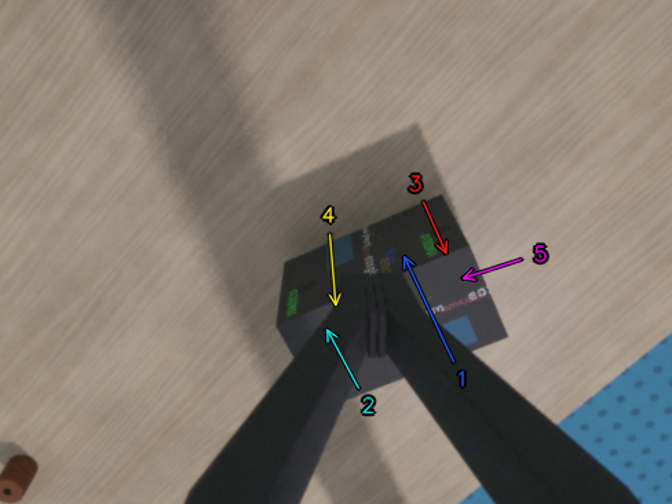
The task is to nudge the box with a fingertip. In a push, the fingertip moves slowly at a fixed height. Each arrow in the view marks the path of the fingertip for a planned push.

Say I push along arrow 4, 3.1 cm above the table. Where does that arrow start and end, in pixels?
From (329, 234) to (335, 305)

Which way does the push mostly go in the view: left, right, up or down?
down

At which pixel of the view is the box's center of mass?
(385, 295)

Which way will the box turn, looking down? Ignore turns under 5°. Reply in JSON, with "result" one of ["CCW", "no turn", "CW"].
{"result": "CCW"}
